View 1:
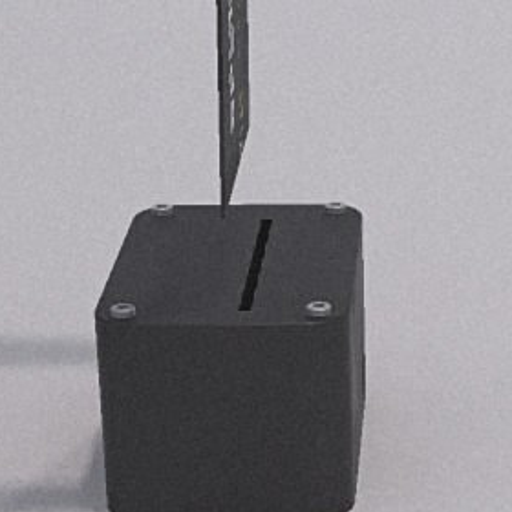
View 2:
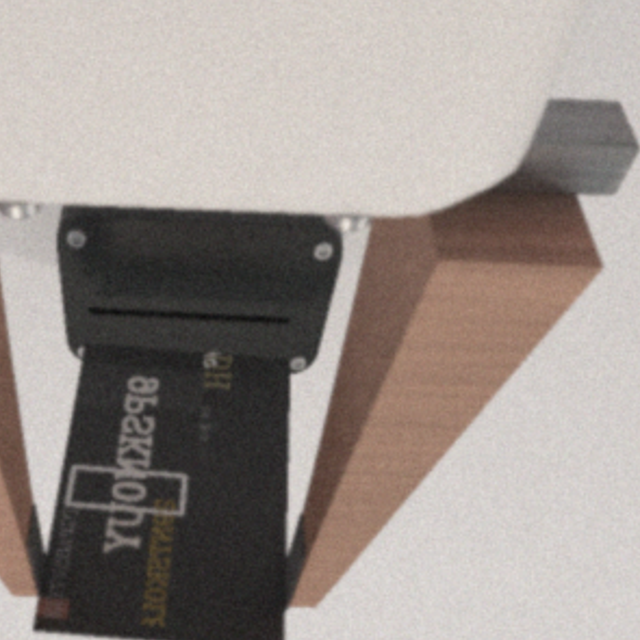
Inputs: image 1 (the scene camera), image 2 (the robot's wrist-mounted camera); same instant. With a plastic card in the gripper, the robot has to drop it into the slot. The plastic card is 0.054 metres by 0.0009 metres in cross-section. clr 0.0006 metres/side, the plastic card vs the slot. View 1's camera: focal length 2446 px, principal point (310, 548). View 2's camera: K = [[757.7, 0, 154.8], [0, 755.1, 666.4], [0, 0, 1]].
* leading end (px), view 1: (236, 169)
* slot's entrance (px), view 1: (256, 261)
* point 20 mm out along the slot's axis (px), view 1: (252, 157)
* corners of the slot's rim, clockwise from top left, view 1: (261, 219), (272, 219), (250, 309), (238, 309)
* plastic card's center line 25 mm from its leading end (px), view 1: (233, 35)
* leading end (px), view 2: (187, 351)
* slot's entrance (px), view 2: (188, 316)
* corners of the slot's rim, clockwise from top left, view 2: (89, 307), (288, 317), (287, 324), (89, 314)
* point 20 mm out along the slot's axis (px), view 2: (185, 367)
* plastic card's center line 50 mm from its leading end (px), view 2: (171, 506)
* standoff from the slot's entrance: 18 mm
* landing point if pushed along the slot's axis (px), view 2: (190, 306)
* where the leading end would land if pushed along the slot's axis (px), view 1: (239, 261)
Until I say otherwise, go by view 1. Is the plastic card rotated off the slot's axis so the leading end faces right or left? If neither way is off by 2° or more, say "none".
none
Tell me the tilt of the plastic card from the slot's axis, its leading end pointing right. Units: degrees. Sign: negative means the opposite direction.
-1
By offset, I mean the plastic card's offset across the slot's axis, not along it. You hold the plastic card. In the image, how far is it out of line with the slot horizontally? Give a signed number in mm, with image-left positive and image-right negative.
+3 mm
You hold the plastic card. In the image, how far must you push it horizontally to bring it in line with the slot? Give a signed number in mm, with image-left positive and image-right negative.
-3 mm
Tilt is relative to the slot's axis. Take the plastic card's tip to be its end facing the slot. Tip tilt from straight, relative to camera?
2° away from the camera.
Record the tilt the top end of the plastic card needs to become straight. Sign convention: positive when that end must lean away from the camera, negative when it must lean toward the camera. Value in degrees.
2°
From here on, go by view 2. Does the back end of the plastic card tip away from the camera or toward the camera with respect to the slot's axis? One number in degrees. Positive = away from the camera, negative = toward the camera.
+1
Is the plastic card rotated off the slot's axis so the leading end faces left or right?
right
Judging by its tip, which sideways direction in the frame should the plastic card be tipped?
Left
